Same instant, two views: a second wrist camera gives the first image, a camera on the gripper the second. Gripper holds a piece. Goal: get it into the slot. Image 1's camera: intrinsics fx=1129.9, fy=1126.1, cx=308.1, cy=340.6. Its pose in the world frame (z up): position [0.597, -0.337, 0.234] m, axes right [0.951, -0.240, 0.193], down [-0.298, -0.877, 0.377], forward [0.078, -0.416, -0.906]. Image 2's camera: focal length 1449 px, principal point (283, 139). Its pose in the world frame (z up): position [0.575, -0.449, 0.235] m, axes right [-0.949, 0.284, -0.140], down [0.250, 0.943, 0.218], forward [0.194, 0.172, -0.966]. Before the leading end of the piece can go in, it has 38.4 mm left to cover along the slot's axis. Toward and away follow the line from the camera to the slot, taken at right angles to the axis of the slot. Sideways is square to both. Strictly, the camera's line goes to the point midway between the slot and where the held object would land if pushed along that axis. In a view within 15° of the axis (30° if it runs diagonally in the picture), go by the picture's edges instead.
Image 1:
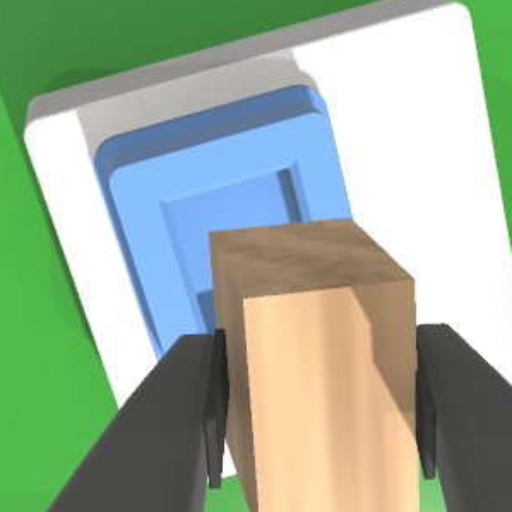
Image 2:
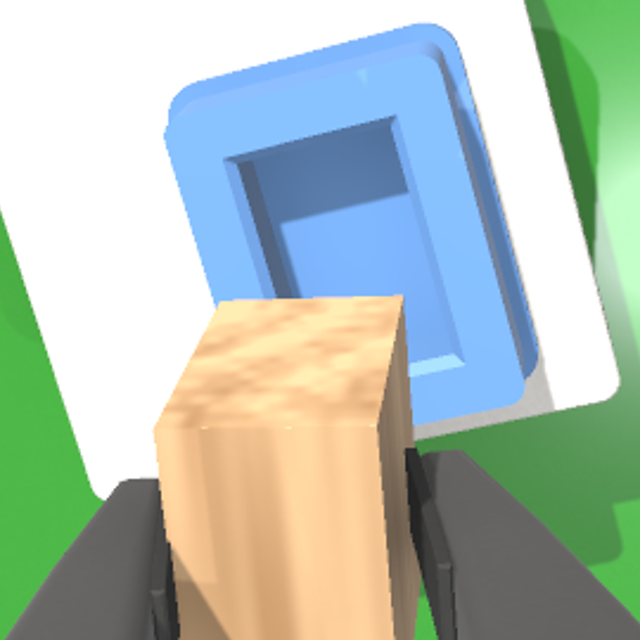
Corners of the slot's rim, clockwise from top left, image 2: (234, 166), (389, 127), (453, 357), (301, 390)
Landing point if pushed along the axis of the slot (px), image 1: (244, 242)
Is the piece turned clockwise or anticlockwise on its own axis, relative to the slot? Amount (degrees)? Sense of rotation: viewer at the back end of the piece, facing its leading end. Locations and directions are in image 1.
11 deg clockwise
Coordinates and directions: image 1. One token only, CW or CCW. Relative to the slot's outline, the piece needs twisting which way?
CCW
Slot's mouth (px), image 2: (344, 262)
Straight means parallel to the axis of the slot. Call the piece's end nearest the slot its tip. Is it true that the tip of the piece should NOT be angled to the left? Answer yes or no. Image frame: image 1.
yes
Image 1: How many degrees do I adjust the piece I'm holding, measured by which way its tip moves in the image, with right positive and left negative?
2°
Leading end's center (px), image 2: (323, 432)
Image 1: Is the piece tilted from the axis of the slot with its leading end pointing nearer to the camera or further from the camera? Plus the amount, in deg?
2 deg further
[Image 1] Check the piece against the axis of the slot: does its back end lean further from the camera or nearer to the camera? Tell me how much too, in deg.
2 deg nearer
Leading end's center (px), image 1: (286, 331)
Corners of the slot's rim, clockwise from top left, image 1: (168, 204), (290, 169), (333, 339), (220, 374)
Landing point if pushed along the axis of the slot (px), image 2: (358, 304)
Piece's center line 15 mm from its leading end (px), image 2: (301, 509)
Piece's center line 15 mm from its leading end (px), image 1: (311, 373)
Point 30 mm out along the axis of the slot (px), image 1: (287, 345)
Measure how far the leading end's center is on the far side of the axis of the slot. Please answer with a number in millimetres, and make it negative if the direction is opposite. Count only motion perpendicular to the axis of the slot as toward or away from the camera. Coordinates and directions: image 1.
-5.7
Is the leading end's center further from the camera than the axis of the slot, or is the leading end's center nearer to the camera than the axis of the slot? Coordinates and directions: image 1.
Nearer
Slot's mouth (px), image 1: (254, 275)
